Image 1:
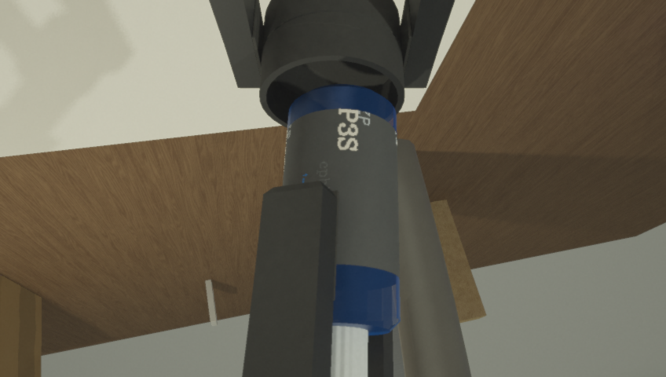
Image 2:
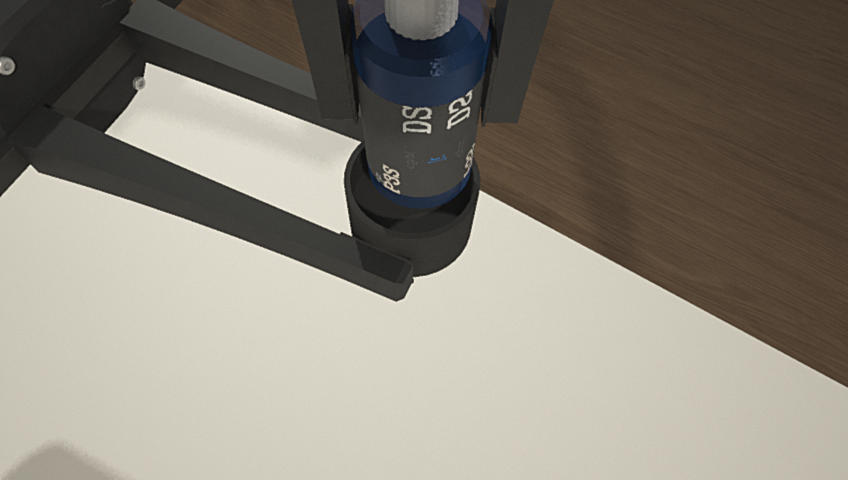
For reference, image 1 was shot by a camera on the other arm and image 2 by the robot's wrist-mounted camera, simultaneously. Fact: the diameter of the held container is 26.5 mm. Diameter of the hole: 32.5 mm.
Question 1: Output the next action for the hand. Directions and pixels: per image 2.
It's lined up and straight, so push it straight in.
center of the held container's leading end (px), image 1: (342, 110)
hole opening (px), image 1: (332, 101)
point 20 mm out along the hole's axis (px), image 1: (332, 175)
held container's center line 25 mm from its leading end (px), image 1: (339, 204)
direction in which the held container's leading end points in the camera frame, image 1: [0.04, -0.92, 0.39]
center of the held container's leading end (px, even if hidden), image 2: (419, 167)
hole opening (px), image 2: (412, 178)
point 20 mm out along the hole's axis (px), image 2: (413, 131)
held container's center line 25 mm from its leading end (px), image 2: (420, 107)
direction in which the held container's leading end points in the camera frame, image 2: [-0.01, 0.43, 0.90]
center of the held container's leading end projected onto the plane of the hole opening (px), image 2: (419, 172)
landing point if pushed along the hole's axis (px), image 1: (342, 103)
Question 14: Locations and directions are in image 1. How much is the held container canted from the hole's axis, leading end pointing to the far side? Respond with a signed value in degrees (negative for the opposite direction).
+0.4
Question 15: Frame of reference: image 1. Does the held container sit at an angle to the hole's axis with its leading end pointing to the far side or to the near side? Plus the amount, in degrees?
0.4° to the far side
